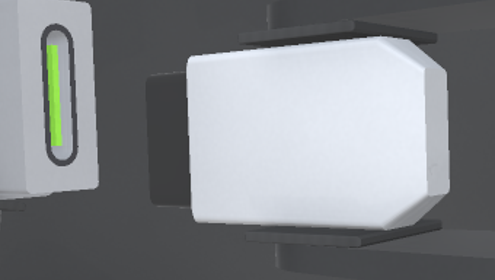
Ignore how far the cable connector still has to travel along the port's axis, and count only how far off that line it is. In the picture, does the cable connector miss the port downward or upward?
It misses downward in the picture.
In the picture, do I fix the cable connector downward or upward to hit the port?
Fix it upward in the picture.
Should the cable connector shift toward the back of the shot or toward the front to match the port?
Toward the front
